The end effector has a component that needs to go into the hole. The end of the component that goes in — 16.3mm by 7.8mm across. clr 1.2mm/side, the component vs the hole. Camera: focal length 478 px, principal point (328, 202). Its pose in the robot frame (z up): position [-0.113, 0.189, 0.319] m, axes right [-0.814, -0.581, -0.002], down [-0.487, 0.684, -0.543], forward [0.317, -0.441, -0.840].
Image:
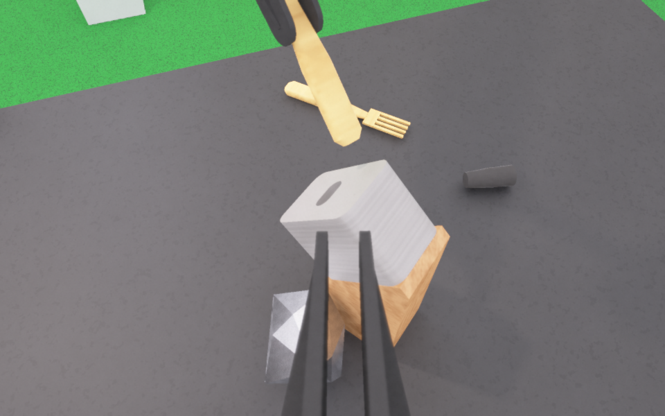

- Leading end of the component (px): (351, 142)
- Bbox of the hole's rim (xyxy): [316, 181, 341, 205]
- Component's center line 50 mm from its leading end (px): (307, 46)
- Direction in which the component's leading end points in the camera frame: [0.42, 0.88, 0.22]
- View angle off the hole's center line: 71°
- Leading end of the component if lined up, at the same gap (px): (311, 172)
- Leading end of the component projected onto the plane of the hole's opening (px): (367, 164)
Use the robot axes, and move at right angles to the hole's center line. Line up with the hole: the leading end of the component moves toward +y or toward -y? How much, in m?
+y, 0.0202 m
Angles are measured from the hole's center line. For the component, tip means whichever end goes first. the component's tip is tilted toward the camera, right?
yes
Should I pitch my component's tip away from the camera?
Yes.
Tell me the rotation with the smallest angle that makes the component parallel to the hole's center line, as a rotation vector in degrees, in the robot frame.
[-10, 0, 11]
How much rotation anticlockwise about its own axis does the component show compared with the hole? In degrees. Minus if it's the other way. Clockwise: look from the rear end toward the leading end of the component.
-4
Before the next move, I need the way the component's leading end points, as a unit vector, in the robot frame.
[-0.70, 0.26, -0.66]
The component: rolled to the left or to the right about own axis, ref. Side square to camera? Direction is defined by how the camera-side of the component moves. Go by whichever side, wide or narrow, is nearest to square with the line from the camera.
Right
